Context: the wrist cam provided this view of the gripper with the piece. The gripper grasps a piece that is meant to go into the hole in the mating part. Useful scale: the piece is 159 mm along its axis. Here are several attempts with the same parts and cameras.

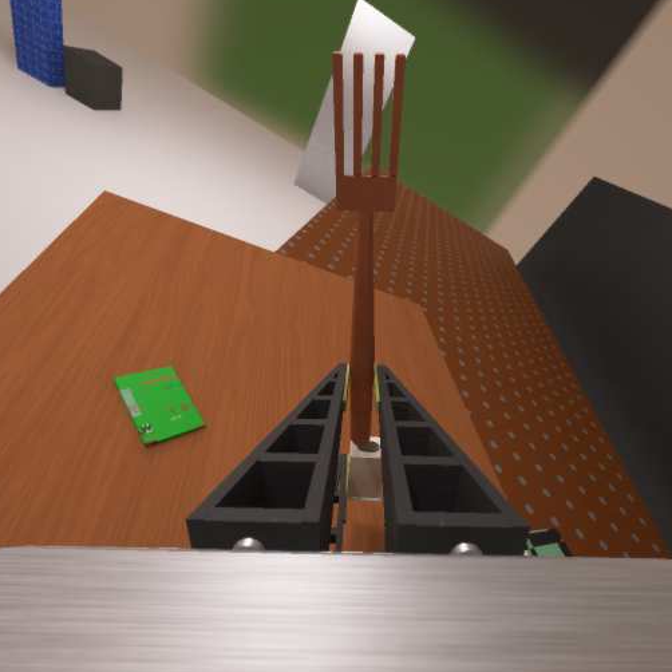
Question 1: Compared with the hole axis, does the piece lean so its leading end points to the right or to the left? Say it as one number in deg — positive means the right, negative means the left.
3.3
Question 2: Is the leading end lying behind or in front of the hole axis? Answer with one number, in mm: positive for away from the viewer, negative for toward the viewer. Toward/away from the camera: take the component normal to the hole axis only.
1.6
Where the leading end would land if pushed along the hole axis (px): (360, 443)

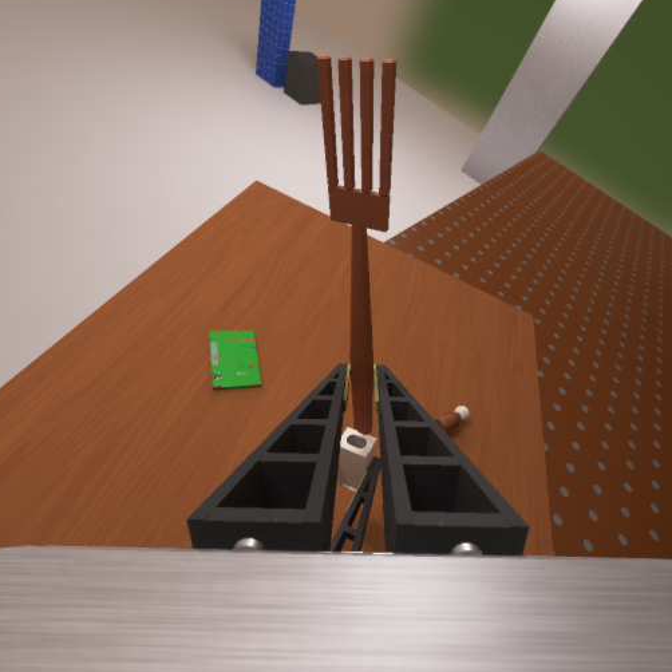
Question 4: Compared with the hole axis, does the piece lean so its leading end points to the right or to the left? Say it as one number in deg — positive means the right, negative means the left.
1.8
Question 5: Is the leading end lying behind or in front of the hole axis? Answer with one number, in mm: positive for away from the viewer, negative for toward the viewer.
2.7
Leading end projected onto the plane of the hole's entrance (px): (362, 437)

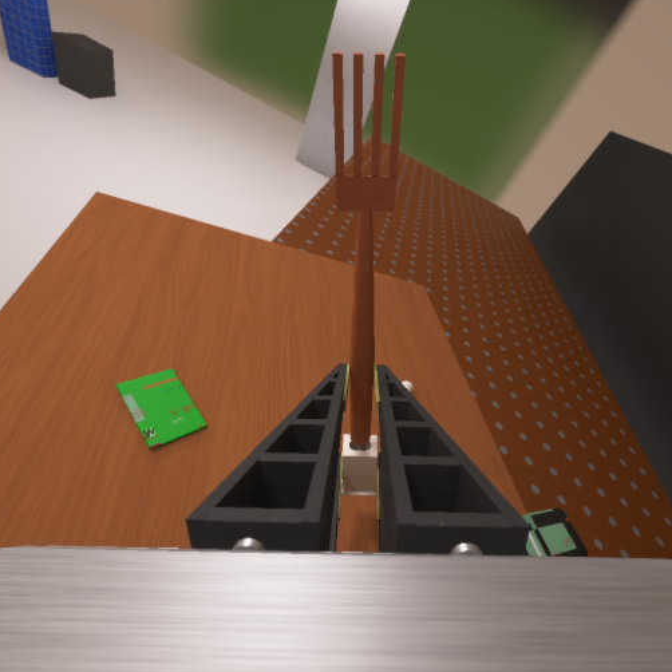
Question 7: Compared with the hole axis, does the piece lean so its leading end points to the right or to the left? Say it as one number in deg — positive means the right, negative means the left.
0.0
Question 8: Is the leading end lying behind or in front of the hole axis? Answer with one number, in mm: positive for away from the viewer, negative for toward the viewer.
0.0
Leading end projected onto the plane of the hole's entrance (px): (360, 444)

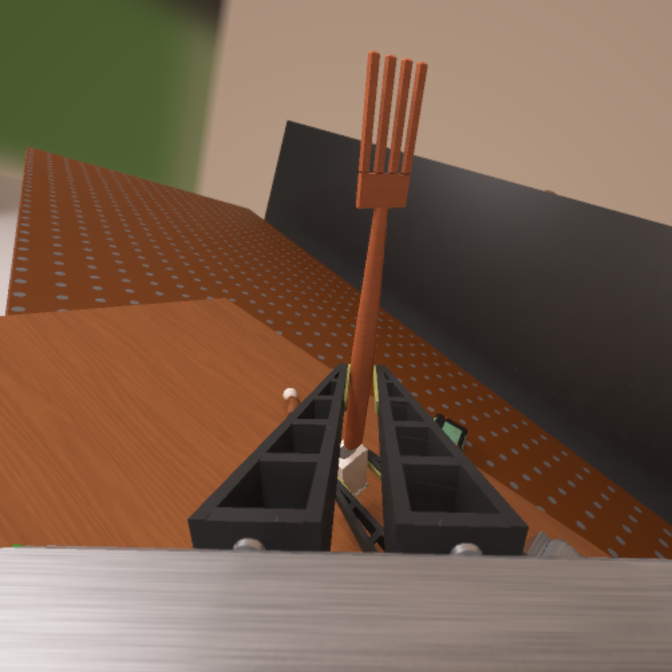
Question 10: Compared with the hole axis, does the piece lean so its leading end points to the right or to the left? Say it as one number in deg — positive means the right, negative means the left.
-4.6
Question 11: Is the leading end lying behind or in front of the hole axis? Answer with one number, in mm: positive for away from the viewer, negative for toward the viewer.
-4.1
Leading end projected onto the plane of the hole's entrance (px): (352, 456)

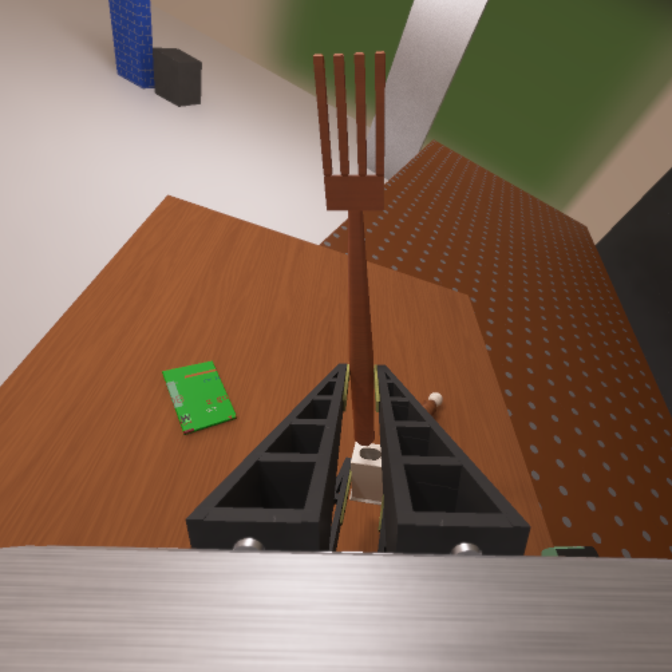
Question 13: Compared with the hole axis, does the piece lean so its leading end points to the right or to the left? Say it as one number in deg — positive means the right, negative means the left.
1.5
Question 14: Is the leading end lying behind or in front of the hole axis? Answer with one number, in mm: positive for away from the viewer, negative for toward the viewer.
1.2
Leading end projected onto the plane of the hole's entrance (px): (364, 451)
